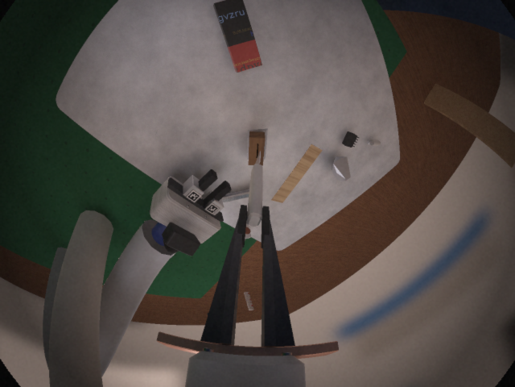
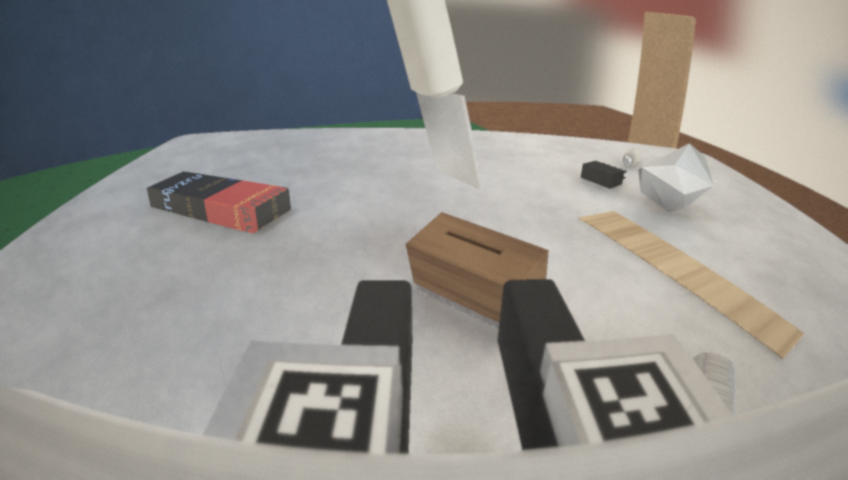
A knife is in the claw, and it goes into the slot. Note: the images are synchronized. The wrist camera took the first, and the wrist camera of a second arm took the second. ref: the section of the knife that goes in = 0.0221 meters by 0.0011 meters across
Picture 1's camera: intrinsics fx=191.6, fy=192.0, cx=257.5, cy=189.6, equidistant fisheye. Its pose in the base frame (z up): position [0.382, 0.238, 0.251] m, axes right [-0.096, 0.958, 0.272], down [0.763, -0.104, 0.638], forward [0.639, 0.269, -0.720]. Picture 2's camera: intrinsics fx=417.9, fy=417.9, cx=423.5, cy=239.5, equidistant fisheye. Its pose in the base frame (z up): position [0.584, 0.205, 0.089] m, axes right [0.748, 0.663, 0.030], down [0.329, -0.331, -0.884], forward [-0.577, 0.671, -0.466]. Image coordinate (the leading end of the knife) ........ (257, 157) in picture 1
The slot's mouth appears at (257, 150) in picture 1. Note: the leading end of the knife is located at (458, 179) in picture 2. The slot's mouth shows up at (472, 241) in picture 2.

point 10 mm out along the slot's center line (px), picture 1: (257, 154)
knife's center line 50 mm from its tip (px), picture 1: (256, 177)
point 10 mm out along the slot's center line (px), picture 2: (471, 218)
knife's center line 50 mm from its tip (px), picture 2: (422, 26)
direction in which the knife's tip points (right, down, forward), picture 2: [0.23, 0.77, 0.60]
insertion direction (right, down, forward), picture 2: [0.13, 0.76, 0.63]
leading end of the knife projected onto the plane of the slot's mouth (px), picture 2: (464, 238)
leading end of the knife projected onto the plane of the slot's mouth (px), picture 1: (257, 148)
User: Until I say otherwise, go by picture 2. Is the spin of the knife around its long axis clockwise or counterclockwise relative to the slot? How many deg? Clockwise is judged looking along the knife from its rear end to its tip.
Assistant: clockwise, 15 deg
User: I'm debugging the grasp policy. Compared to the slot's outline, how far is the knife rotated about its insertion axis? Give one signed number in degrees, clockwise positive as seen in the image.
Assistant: 15°
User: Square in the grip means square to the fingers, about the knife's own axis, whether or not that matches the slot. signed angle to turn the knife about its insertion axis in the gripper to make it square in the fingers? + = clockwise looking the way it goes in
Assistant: -15°
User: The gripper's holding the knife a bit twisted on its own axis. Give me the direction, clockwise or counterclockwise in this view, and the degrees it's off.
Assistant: Clockwise, 15°
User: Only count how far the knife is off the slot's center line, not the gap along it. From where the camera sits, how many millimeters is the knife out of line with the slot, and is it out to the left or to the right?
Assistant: 3 mm, to the left
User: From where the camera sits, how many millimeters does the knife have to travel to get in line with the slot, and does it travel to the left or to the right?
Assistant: 3 mm, to the right
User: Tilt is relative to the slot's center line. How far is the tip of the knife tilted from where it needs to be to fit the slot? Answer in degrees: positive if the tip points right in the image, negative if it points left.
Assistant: +6°
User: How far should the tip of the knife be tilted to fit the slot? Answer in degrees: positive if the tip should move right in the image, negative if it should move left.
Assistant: -6°
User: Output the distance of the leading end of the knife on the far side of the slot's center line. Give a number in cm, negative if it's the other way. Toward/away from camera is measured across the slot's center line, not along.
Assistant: 0.2
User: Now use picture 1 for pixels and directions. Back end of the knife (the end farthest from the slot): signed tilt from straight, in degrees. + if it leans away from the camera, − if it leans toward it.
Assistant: -5°
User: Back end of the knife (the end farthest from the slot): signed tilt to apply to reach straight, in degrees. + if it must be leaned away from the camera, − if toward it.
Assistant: 5°
